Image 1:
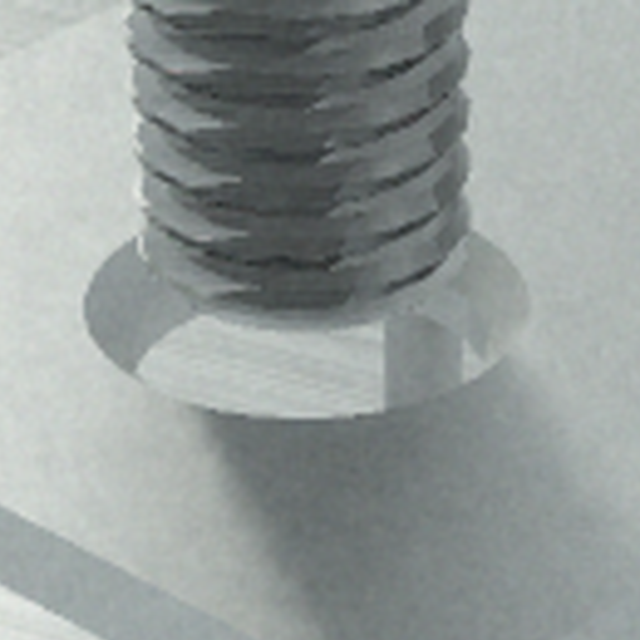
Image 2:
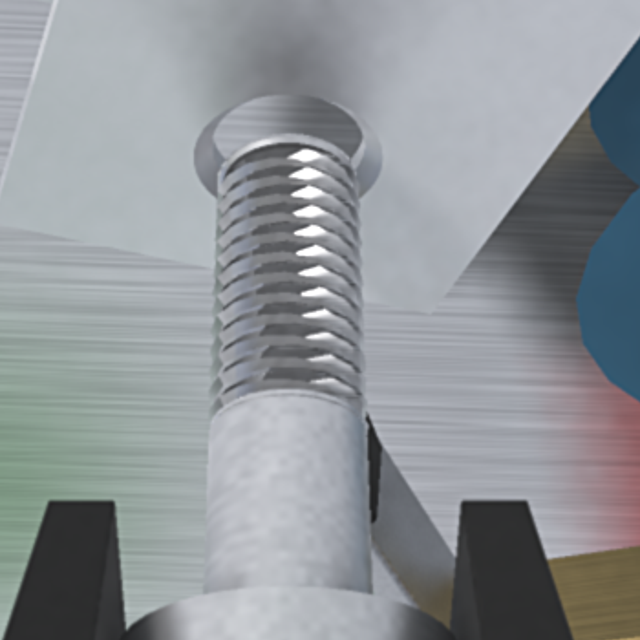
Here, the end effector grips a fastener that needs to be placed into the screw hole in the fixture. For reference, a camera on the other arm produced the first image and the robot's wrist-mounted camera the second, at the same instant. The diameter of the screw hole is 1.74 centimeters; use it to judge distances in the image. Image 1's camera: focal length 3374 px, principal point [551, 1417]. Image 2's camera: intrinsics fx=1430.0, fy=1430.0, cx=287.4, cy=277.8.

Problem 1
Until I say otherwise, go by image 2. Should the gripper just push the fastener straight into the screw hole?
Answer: Yes. It's lined up and straight, so guide it straight in.
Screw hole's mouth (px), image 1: [307, 301]
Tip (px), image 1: [305, 254]
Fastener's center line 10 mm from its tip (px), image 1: [296, 48]
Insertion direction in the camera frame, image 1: [-0.02, 0.68, 0.73]
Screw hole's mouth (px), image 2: [288, 160]
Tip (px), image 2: [288, 177]
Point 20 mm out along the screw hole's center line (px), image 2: [288, 304]
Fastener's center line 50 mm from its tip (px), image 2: [287, 595]
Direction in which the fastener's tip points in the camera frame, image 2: [0.00, -0.81, 0.59]
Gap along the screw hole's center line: 2.4 mm
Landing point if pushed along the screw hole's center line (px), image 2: [288, 160]
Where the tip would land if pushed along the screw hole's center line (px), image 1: [307, 301]
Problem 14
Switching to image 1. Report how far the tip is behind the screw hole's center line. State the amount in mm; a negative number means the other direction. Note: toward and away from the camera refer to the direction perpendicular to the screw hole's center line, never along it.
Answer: 0.0
